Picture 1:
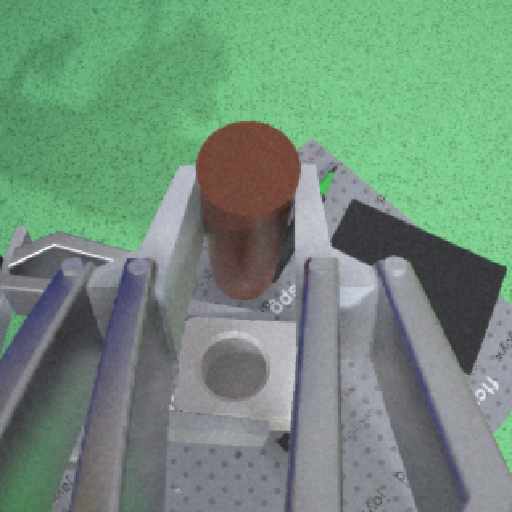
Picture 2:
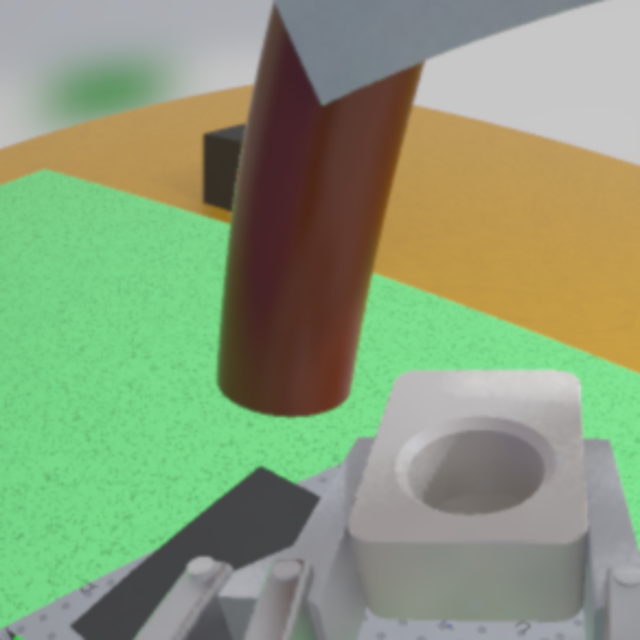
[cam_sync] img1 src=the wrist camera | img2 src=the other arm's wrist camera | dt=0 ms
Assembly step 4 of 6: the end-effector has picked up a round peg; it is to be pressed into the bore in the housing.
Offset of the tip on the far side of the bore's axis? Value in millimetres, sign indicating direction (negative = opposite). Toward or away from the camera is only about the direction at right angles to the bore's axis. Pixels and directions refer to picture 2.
11.7
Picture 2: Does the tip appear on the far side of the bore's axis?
yes
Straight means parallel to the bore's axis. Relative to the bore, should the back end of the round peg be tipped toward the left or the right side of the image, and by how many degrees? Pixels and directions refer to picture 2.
Toward the left side, 16.1 degrees
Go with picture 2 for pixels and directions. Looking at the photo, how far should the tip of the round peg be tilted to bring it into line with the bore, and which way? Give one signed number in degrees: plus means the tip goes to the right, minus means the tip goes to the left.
16.1°
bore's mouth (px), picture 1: (232, 365)
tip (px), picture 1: (243, 269)
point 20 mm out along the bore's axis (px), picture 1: (228, 346)
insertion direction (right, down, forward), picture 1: [-0.10, 0.63, 0.77]
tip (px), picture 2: (284, 380)
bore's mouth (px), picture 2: (475, 461)
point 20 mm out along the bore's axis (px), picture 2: (470, 367)
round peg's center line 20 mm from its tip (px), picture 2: (297, 278)
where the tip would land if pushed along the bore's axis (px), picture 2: (300, 453)
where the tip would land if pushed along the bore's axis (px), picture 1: (245, 289)
